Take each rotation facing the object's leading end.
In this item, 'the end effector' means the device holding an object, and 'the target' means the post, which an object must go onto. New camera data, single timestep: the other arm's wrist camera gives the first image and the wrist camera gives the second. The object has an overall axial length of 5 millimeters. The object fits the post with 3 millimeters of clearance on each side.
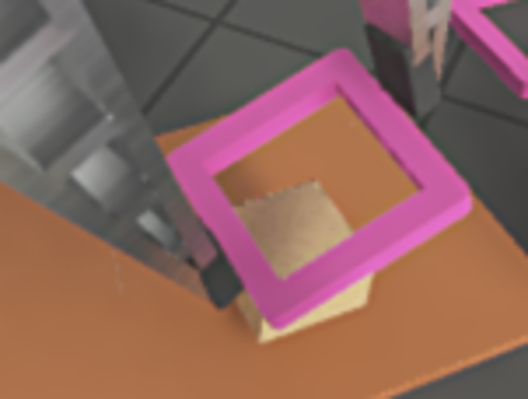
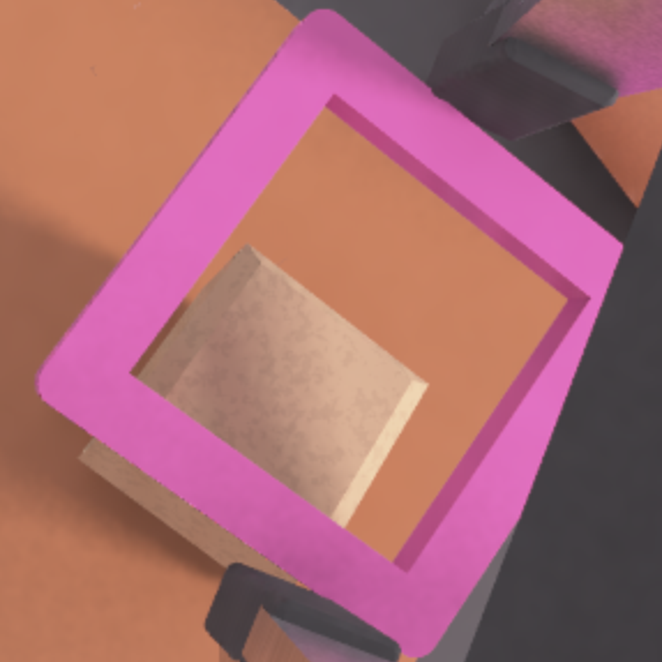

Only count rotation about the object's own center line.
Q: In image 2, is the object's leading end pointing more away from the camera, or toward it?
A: Away
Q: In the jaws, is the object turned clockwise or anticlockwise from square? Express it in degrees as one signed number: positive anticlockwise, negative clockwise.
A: 13.1
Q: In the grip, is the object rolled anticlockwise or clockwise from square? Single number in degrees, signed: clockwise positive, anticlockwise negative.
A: -13.1
